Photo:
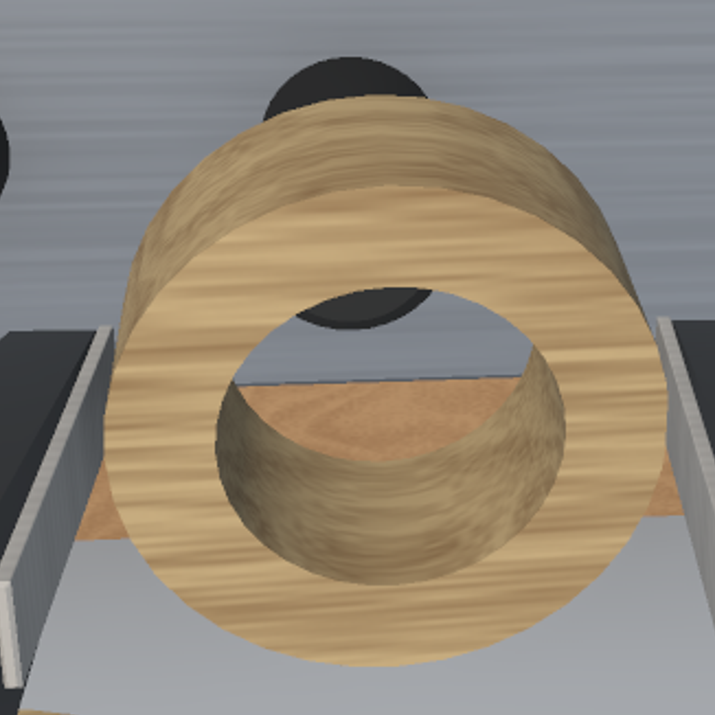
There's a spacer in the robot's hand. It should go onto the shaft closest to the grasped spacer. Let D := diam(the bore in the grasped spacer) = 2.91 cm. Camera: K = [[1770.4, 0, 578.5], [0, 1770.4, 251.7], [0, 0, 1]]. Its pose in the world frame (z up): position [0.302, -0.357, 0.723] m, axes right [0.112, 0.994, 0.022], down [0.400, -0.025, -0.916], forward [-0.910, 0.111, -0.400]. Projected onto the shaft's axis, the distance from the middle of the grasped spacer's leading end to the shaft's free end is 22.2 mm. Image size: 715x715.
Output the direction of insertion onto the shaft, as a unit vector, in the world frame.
[-1.00, 0.00, 0.00]
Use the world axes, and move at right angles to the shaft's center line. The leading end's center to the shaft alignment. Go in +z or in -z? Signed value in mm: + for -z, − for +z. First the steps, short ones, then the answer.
Move right ≈ -3.0 mm, along [0.00, 1.00, -0.02]
Move away from the camera ≈ 1.1 mm, along [0.00, -0.02, -1.00]
z: -3.0 × -0.02 + 1.1 × -1.0 = -1.0 mm
=> 1.0
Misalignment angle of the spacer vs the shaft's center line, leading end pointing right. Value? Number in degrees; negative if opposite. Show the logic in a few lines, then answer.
Leading end at (380, 329)
10 mm back along its center line: (386, 382)
If it were straight, that would be at (381, 378)
The difference has a component of 4.8 px right
At about 11.41 px/mm, that's 4.8 / 11.41 = 0.4 mm
Its back end leans asin(0.4 / 10) = 2° that way, so its leading end points left
=> -2
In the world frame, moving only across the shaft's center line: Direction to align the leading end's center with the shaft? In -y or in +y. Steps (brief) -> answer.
Move right ≈ -3.0 mm, along [0.00, 1.00, -0.02]
Move away from the camera ≈ 1.1 mm, along [0.00, -0.02, -1.00]
y: -3.0 × 1.0 + 1.1 × -0.02 = -3.0 mm
=> -y
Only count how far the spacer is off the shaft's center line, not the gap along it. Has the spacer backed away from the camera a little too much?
No
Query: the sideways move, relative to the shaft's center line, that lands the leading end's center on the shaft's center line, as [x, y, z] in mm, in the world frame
[0.0, -3.1, -1.0]
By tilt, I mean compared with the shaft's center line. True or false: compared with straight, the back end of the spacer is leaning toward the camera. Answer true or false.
false
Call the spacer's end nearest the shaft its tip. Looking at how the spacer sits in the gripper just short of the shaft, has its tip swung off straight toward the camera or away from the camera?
Its tip has swung 2° toward the camera.
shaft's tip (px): (349, 245)
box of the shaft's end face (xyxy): [264, 167, 433, 321]
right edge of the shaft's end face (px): (434, 245)
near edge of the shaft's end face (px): (349, 166)
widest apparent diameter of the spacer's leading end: 504 px
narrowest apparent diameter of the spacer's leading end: 439 px
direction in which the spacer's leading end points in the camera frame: [-0.15, -0.44, 0.89]
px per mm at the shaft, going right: 9.6
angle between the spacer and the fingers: 6°
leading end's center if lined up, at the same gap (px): (348, 339)
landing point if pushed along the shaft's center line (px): (378, 235)
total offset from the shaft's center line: 3.2 mm
